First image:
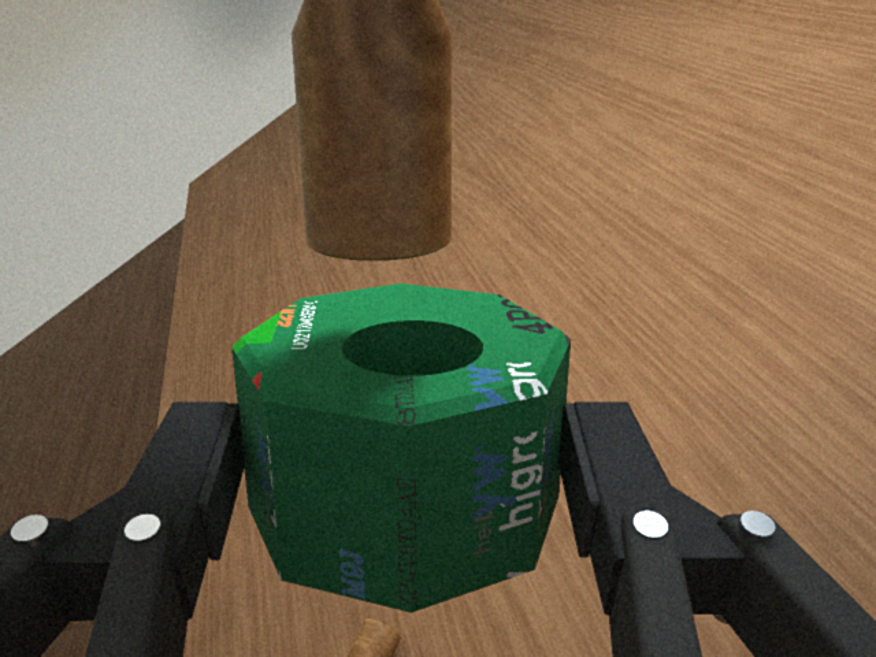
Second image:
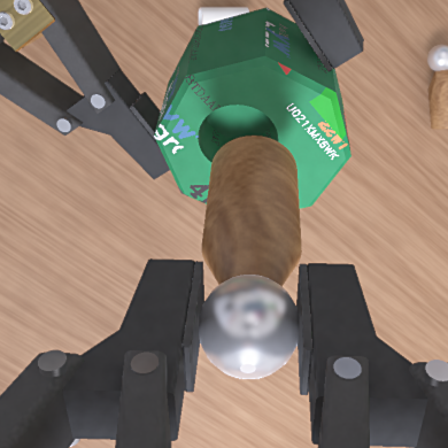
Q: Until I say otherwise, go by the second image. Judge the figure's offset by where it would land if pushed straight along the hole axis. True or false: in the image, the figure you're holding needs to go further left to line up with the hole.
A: True

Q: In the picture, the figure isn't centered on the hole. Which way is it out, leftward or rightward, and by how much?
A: Rightward, 5 mm

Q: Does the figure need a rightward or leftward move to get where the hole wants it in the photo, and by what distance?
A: Leftward, 5 mm

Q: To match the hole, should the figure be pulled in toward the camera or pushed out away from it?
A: Pushed out
